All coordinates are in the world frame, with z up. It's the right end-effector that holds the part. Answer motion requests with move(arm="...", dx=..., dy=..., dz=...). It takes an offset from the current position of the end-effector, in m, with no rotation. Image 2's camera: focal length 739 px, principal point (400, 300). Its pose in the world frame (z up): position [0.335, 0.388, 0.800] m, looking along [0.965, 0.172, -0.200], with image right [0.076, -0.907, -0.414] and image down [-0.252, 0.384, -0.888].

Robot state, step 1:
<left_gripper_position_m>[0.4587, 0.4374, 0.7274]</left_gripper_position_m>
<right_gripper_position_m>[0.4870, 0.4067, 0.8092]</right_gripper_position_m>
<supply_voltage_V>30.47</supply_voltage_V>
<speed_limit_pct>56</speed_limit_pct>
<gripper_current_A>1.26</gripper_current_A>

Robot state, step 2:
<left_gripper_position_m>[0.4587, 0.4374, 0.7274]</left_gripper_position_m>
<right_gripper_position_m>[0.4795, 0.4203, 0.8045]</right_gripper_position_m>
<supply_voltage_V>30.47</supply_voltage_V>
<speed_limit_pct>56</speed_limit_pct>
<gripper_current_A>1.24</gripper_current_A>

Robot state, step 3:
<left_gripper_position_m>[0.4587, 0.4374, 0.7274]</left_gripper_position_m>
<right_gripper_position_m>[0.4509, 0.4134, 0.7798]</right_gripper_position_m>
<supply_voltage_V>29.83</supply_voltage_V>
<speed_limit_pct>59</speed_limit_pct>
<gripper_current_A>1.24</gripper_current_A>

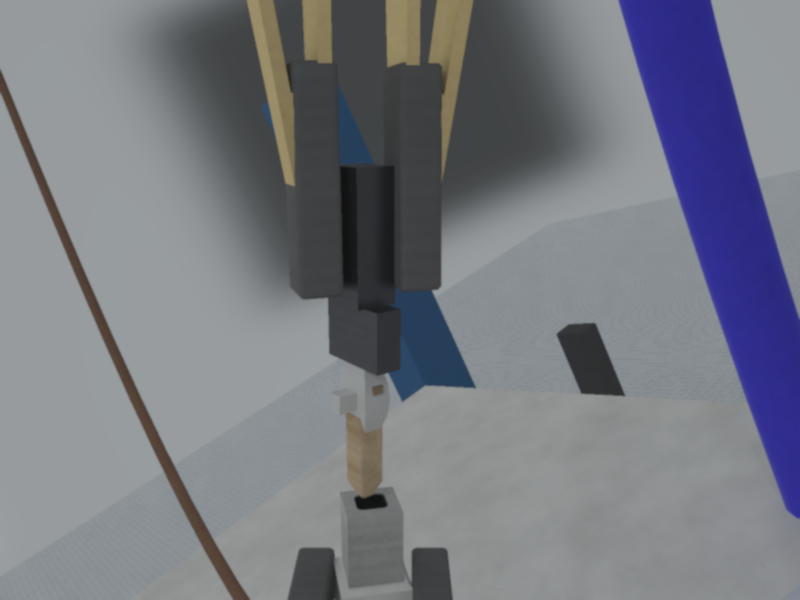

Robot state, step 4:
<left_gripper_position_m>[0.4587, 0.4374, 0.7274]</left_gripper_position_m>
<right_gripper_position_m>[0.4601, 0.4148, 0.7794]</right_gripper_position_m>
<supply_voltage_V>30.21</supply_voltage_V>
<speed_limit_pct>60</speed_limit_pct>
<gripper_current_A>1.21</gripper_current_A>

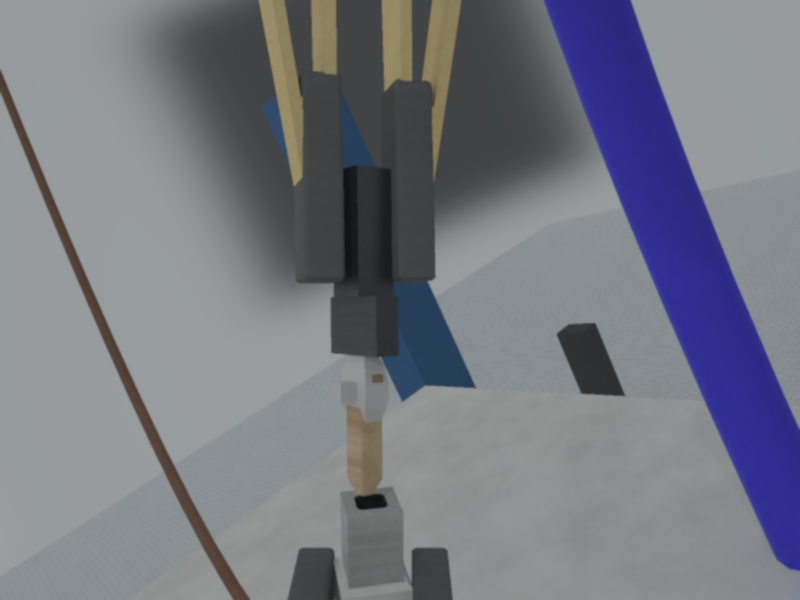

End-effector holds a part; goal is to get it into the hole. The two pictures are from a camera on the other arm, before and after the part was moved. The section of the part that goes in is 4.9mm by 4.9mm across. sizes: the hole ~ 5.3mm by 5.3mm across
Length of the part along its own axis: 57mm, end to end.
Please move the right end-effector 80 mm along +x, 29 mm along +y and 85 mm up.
move(arm="right", dx=0.0800, dy=0.0290, dz=0.0850)
